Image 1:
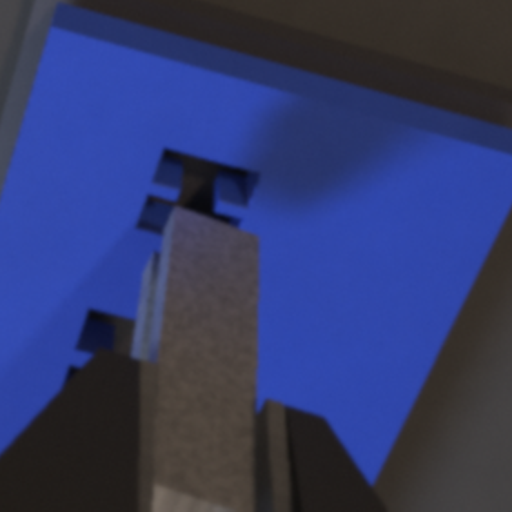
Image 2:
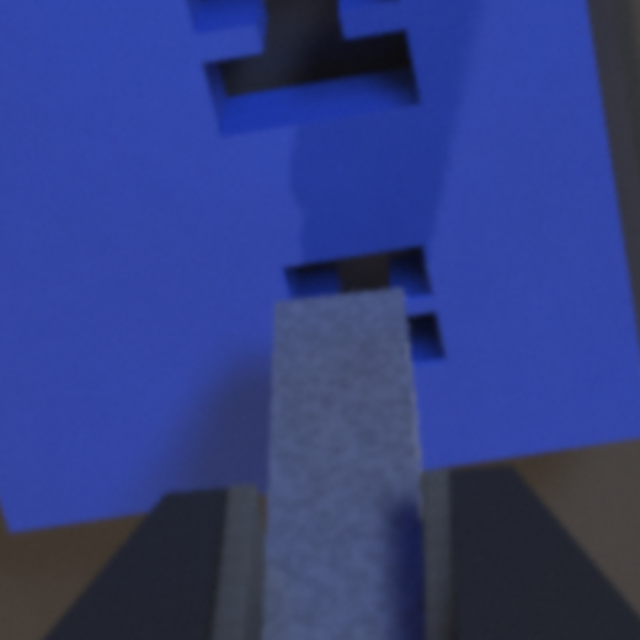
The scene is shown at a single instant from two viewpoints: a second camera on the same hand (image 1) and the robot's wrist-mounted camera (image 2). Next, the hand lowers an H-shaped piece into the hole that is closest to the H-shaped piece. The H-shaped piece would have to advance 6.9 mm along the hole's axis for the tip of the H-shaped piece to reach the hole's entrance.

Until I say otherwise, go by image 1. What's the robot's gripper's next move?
Tilt the H-shaped piece's back end 2° to the right, pivoting on its tip. Roll it 4° anticlockwise, as seen from its back end. Shift the H-shaped piece 2 mm nearer to the camera. Then push it straight in.
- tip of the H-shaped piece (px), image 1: (200, 254)
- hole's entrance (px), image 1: (197, 201)
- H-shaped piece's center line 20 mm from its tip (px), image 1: (190, 383)
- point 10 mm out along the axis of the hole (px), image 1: (196, 254)
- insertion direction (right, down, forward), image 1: [0.01, -0.42, 0.91]
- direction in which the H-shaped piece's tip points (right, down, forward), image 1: [0.05, -0.44, 0.90]
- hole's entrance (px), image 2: (364, 315)
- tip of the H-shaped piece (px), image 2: (345, 348)
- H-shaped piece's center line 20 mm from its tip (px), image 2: (350, 521)
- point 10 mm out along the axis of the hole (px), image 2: (364, 393)
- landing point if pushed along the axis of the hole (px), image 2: (346, 296)
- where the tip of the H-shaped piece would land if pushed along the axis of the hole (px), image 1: (201, 218)
